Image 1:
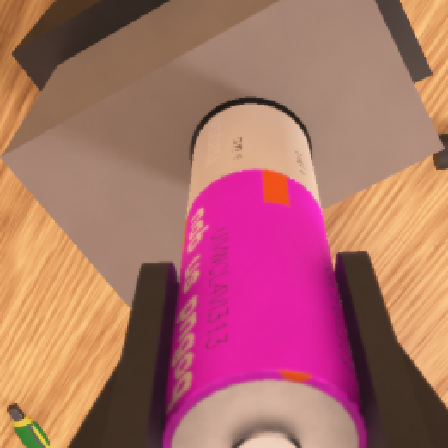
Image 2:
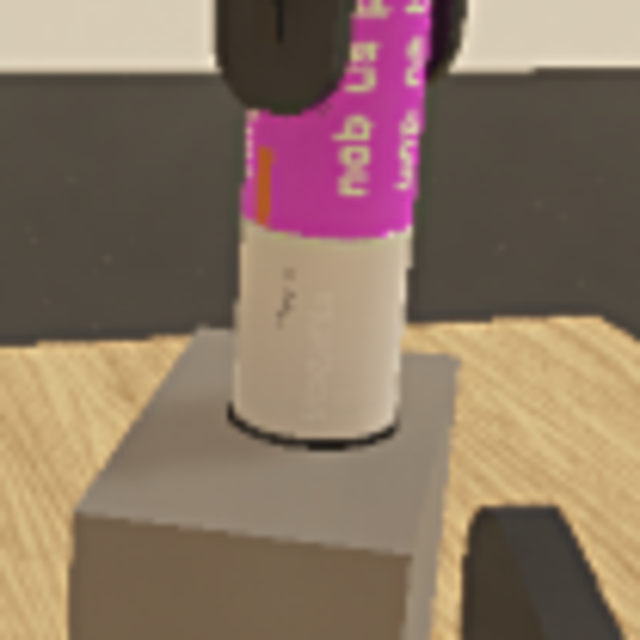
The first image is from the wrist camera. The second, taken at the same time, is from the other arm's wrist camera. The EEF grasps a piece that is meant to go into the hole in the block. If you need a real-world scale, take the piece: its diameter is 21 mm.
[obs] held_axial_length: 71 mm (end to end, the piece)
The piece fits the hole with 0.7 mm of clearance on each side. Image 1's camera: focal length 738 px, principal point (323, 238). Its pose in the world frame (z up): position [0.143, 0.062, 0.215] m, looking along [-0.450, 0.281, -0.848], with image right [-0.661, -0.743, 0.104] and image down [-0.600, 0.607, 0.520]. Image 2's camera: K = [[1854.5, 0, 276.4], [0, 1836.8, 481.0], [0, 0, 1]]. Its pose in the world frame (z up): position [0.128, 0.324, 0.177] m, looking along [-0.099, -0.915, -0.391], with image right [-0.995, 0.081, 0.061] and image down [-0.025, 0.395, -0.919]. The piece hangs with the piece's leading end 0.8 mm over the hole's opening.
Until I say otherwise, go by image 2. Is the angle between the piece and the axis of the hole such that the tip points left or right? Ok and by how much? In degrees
0 degrees
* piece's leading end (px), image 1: (252, 157)
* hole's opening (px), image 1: (251, 155)
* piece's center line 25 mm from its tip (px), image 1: (255, 227)
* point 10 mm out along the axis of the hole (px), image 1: (252, 180)
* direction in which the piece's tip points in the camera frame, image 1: [-0.10, -0.52, 0.85]
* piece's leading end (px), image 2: (313, 412)
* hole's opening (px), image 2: (312, 417)
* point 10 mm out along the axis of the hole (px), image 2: (317, 345)
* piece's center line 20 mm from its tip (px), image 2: (324, 265)
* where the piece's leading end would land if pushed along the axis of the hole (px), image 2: (313, 418)
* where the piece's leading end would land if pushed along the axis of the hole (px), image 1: (252, 155)
